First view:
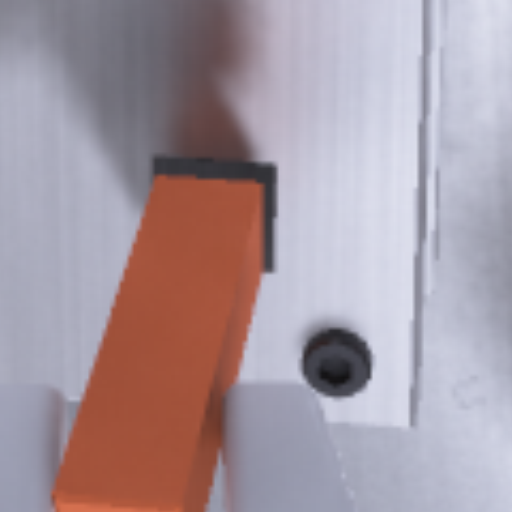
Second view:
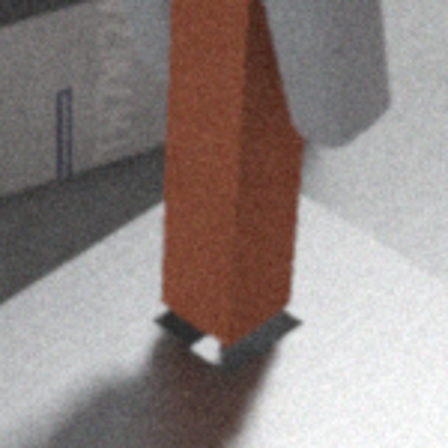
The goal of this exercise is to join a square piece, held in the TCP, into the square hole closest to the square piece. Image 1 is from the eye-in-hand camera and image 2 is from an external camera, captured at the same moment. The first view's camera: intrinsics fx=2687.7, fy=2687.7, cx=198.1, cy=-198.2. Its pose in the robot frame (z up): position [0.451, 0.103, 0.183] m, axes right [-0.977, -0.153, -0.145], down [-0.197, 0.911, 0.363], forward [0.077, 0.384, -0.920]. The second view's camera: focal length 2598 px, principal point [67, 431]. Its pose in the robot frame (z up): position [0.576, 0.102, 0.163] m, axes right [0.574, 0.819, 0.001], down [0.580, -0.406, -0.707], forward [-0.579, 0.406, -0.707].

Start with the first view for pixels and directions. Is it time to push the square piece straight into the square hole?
Yes. It's lined up and straight, so guide it straight in.
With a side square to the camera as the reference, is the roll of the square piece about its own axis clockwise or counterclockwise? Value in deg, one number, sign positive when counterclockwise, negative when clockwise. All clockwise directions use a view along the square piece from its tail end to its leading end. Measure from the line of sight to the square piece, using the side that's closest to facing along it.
14
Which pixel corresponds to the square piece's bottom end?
[209, 223]
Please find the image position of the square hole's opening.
[213, 214]
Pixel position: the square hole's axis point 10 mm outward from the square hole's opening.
[191, 292]
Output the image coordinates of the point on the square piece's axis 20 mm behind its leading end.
[162, 390]
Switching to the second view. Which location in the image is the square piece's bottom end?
[225, 306]
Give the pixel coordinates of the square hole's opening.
[228, 321]
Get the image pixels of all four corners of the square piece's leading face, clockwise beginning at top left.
[160, 305], [223, 263], [290, 307], [227, 351]
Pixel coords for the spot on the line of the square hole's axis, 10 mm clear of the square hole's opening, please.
[233, 225]
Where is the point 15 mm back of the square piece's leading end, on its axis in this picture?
[234, 157]
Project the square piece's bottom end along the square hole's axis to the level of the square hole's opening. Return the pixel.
[224, 324]
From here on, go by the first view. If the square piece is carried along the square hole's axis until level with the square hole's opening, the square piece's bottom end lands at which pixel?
[213, 209]
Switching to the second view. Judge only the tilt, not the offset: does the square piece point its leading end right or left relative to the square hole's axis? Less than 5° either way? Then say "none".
none
